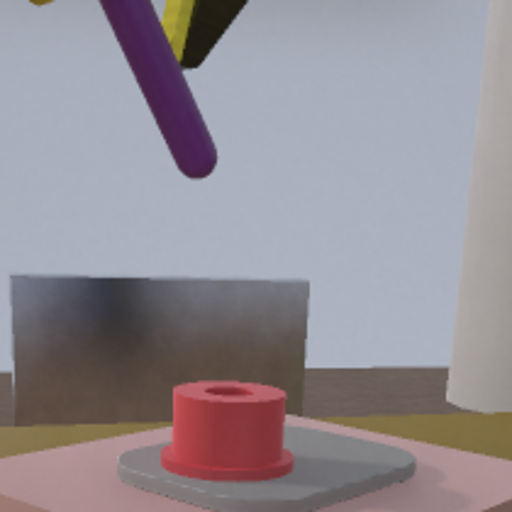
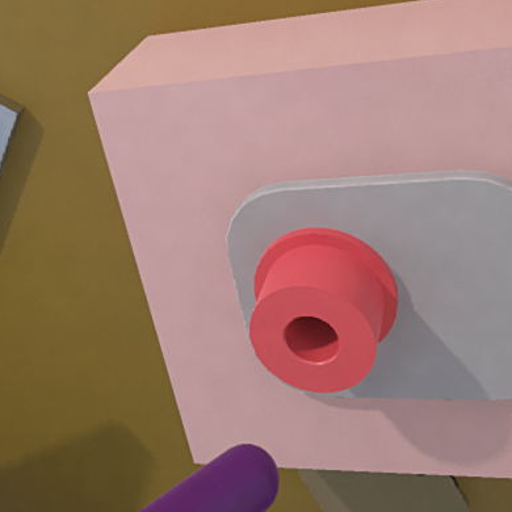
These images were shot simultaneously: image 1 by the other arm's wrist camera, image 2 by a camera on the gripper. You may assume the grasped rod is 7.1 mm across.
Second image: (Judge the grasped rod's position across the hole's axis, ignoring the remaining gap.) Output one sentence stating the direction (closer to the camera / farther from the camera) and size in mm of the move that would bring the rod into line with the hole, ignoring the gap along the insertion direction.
Move it 10.9 mm farther from the camera.
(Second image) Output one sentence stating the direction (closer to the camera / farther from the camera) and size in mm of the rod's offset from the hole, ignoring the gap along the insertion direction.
The rod is 10.9 mm closer to the camera.
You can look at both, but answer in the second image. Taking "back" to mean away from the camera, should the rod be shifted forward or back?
back
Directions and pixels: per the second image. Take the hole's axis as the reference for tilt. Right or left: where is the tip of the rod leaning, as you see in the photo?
right
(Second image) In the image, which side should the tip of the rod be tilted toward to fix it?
Left
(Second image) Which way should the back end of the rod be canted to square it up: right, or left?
It should be canted right.
